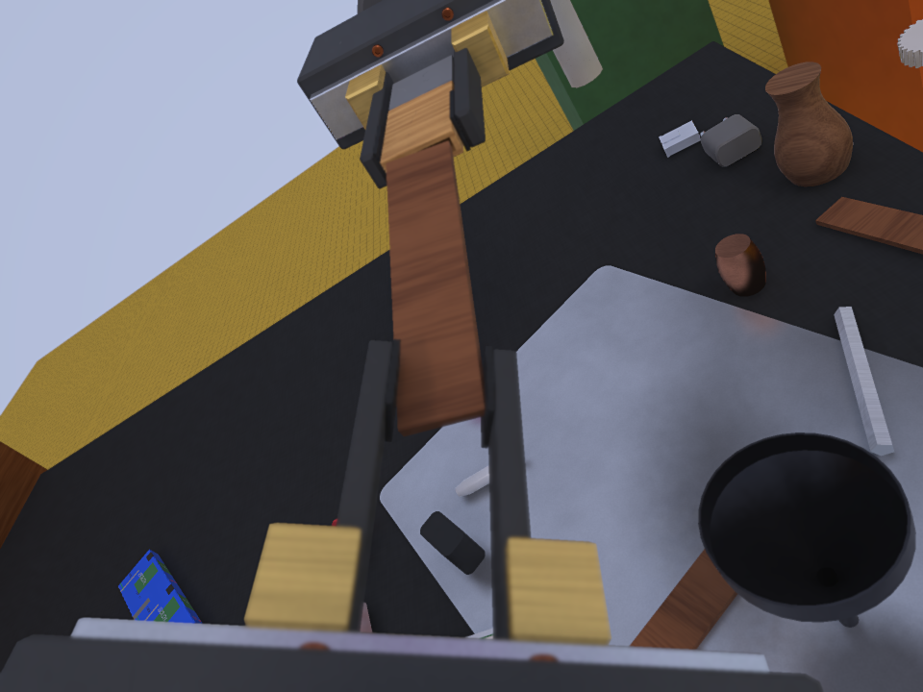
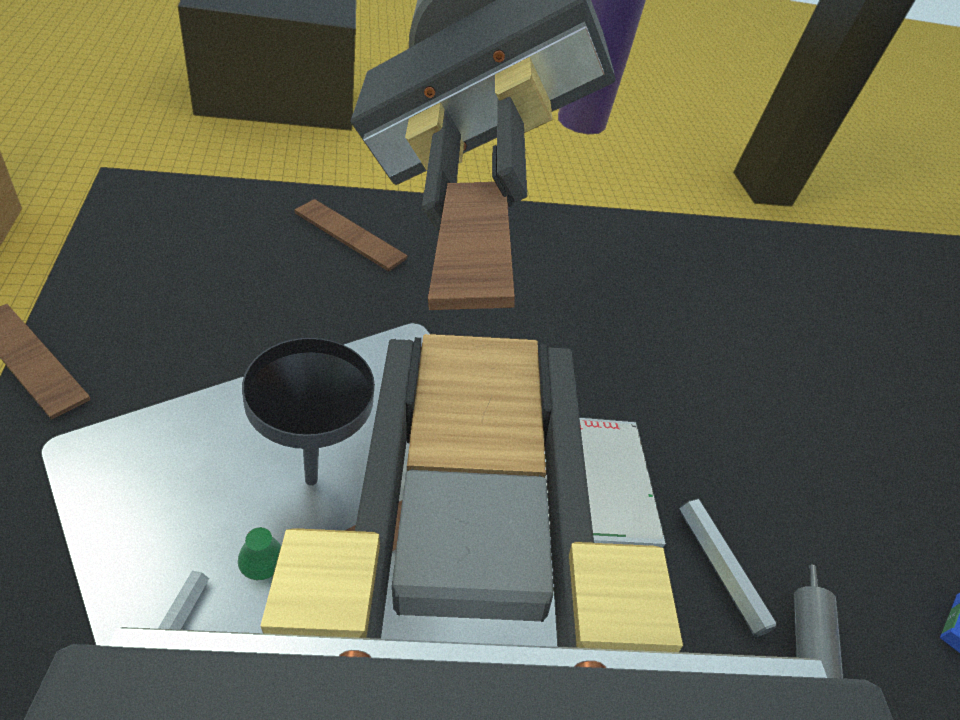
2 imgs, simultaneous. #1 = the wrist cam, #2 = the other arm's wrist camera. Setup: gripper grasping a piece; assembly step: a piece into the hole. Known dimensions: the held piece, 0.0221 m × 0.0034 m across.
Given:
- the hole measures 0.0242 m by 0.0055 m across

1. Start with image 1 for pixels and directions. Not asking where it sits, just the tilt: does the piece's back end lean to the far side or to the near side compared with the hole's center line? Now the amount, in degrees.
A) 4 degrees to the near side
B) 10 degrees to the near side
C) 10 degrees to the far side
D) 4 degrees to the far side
C

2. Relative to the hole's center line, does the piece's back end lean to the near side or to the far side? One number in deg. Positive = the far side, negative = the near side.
+10

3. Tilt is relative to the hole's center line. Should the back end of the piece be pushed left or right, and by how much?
Left, 6°

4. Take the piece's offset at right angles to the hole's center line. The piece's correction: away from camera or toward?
Away from the camera.

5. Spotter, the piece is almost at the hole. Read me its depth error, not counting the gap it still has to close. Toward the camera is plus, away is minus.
+7 mm

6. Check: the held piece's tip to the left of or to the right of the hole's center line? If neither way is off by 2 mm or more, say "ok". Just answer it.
ok

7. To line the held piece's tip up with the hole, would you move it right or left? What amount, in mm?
right, 1 mm

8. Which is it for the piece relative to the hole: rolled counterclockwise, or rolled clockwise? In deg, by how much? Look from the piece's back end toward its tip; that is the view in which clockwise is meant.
clockwise, 5 degrees

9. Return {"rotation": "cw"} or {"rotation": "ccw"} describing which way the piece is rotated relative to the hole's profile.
{"rotation": "cw"}

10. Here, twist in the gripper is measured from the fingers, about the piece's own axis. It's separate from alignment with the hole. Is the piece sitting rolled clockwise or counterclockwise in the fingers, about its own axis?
counterclockwise
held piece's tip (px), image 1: (418, 155)
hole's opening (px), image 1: (421, 157)
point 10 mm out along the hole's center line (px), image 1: (420, 172)
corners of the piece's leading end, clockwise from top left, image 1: (385, 162), (448, 140), (452, 148), (390, 170)
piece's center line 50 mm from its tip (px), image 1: (429, 269)
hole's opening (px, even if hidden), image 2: (479, 350)
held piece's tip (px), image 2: (471, 303)
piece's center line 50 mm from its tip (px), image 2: (474, 232)
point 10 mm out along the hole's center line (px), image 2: (480, 324)
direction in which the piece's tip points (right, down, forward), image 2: [-0.01, 0.52, -0.85]
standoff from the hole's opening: 11 mm
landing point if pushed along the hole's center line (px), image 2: (470, 331)
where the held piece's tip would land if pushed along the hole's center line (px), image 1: (420, 139)
